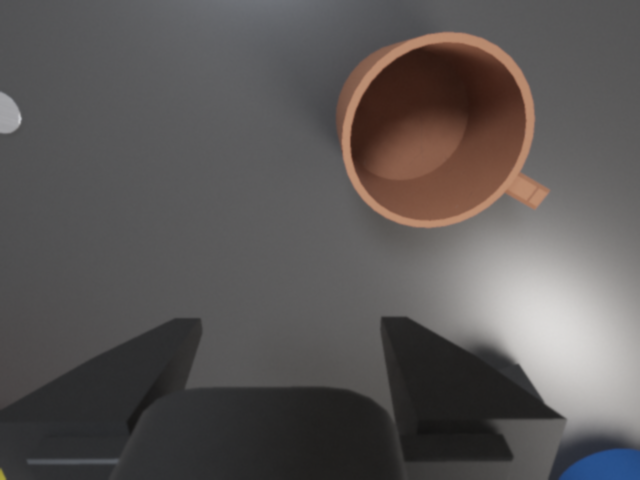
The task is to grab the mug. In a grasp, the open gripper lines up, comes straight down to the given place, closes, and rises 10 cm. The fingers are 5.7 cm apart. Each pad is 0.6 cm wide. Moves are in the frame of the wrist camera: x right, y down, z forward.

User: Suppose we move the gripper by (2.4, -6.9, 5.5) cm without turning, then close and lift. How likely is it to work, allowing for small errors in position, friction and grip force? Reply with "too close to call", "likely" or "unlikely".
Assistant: too close to call

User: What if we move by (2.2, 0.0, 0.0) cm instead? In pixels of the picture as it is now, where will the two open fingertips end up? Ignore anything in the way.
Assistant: (270, 324) and (449, 323)

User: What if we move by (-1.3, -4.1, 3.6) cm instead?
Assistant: (196, 205) and (335, 204)

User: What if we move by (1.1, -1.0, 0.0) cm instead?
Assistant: (236, 294) and (415, 292)

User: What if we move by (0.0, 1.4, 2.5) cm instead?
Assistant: (221, 347) and (370, 346)

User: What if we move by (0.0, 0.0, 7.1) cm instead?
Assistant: (244, 294) and (358, 293)

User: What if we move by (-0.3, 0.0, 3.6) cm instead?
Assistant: (221, 305) and (360, 304)

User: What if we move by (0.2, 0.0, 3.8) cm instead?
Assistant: (232, 304) and (370, 303)

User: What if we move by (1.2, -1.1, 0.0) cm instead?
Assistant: (238, 288) and (417, 287)
